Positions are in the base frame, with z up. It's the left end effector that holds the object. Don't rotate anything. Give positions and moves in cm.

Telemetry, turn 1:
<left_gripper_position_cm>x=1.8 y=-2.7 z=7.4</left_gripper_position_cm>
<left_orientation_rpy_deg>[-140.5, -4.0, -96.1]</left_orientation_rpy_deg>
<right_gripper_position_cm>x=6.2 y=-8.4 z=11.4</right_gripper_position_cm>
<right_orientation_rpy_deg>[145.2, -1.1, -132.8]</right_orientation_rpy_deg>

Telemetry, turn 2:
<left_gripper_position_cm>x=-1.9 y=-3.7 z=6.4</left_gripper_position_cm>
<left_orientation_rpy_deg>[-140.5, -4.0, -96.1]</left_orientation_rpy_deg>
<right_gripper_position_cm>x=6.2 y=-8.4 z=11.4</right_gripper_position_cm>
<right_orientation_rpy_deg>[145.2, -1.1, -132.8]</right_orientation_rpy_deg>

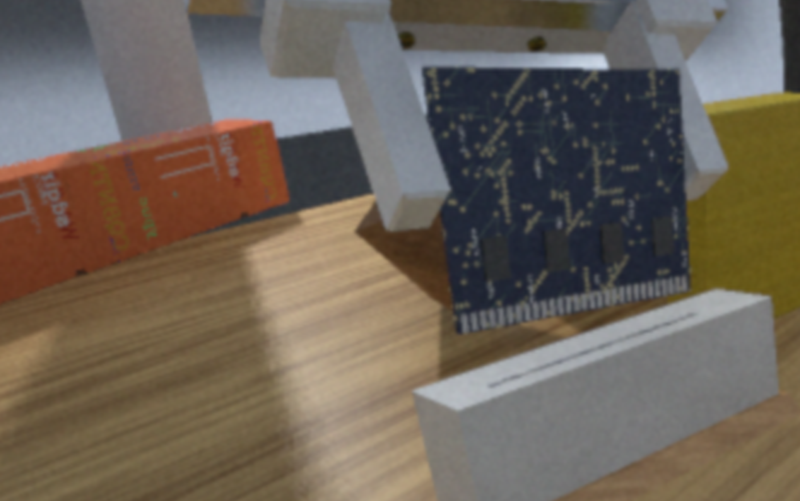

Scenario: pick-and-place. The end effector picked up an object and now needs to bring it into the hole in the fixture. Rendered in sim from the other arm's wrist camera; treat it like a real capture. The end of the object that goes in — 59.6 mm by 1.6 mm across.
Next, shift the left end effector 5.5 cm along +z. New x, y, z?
x=-1.9 y=-3.7 z=11.9

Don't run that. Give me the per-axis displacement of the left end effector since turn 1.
x=-3.7 y=-1.0 z=-1.0

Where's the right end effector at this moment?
x=6.2 y=-8.4 z=11.4
